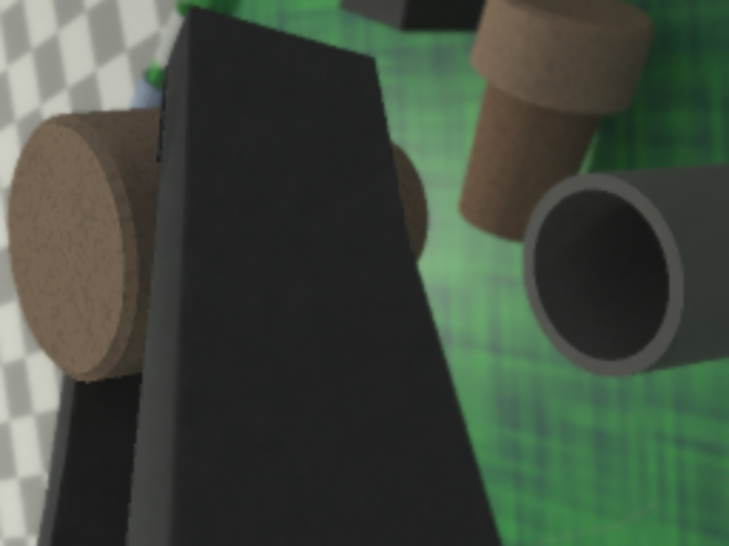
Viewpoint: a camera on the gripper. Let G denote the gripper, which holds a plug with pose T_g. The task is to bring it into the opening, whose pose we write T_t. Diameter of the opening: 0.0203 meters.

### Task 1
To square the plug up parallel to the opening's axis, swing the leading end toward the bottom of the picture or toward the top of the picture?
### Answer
Down

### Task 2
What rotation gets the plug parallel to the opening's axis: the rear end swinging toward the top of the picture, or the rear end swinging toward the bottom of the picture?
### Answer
Up

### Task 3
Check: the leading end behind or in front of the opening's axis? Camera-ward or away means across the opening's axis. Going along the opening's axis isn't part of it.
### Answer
Behind

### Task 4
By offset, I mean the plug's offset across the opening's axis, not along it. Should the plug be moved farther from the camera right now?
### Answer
No

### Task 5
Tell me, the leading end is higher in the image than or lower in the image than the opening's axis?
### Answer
Higher

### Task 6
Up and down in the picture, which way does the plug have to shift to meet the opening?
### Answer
Down

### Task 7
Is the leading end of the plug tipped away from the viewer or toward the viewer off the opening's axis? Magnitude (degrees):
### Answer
Toward, 1°

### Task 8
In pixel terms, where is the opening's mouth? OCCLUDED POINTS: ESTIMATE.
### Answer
[598, 274]

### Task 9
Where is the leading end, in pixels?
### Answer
[378, 208]

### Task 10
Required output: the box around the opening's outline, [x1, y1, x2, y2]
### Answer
[534, 189, 669, 360]

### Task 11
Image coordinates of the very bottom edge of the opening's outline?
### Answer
[611, 360]

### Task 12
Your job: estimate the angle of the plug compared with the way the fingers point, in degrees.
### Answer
61°

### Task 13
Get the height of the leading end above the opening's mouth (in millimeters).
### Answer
23 mm

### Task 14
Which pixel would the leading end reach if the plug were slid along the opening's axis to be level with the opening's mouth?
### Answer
[517, 197]
